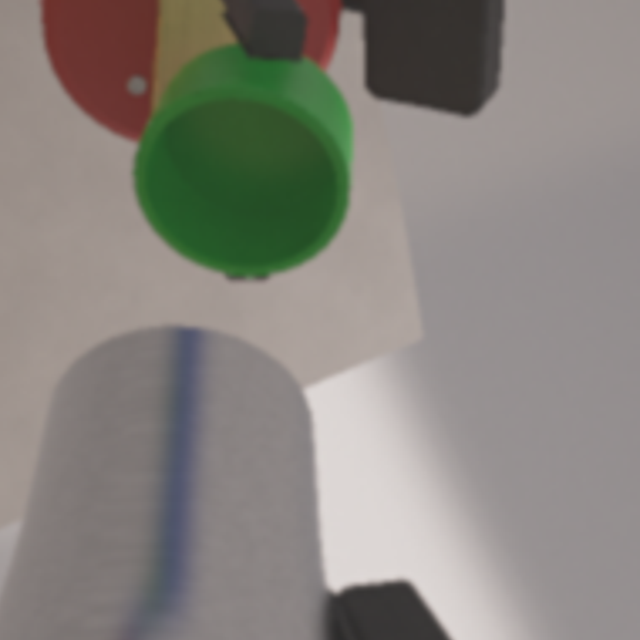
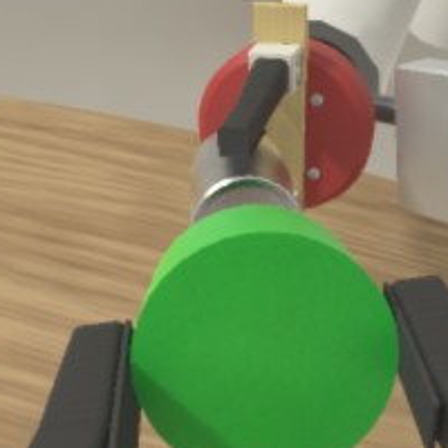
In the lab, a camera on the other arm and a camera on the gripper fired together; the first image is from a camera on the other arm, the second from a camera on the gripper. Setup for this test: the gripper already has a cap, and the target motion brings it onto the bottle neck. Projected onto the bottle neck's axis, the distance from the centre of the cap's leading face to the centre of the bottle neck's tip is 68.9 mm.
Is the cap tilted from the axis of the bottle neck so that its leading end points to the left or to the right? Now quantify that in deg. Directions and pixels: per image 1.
Left, 7 deg
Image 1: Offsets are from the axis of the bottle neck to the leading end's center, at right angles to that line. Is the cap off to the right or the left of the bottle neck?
It's off to the right.
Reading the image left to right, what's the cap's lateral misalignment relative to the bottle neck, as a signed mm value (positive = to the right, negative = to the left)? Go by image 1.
+8 mm
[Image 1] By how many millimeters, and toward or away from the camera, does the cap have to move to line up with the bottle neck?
1 mm toward the camera.
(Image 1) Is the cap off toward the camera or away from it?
away
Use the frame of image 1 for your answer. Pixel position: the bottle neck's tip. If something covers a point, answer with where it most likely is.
(180, 431)
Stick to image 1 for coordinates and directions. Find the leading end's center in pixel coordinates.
(240, 186)
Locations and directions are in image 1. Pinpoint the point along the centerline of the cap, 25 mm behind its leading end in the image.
(254, 132)
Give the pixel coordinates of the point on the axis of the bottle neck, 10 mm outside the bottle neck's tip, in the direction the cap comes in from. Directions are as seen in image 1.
(184, 381)
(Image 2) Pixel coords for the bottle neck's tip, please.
(247, 232)
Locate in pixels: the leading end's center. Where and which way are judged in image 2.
(257, 312)
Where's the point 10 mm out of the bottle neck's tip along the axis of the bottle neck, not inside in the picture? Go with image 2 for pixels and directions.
(249, 244)
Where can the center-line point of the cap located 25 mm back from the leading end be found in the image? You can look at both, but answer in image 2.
(266, 365)
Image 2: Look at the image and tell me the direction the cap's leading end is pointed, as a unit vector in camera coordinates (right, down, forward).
[0.00, -0.34, 0.94]
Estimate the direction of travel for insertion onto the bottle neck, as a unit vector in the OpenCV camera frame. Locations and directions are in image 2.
[-0.02, -0.46, 0.89]
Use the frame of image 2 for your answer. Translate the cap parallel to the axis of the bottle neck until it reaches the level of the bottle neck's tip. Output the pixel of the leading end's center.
(241, 207)
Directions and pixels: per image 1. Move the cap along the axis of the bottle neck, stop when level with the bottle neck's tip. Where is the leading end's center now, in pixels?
(241, 442)
